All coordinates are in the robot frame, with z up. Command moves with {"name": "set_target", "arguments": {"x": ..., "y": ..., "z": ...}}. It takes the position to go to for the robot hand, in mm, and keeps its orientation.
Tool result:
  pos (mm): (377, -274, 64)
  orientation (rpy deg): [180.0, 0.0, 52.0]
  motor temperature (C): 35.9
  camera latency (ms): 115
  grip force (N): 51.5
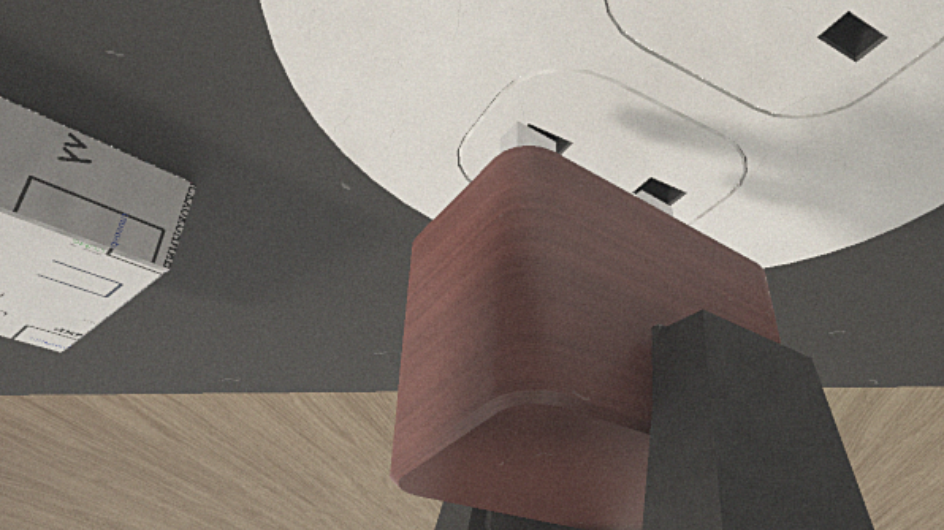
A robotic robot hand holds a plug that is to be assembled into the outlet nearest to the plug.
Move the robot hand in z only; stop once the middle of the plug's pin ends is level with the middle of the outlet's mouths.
{"name": "set_target", "arguments": {"x": 377, "y": -274, "z": 57}}
